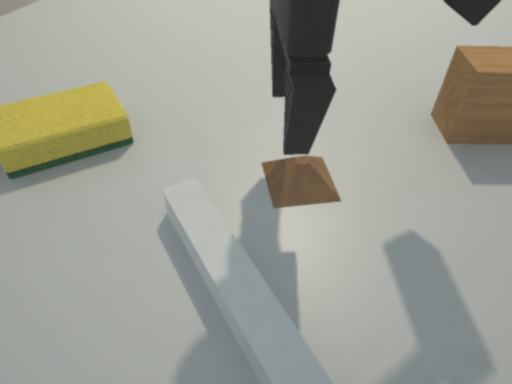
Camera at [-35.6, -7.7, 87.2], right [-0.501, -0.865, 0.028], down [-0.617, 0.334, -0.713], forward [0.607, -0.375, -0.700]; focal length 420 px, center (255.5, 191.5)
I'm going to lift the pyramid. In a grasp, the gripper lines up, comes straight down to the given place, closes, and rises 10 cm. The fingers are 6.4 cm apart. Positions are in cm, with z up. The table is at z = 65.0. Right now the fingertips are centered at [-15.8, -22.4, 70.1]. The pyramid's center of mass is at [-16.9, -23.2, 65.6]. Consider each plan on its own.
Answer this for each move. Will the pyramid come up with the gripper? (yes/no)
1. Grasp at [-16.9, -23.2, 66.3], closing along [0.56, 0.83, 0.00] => no
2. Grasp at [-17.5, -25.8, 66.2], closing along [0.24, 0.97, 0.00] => no
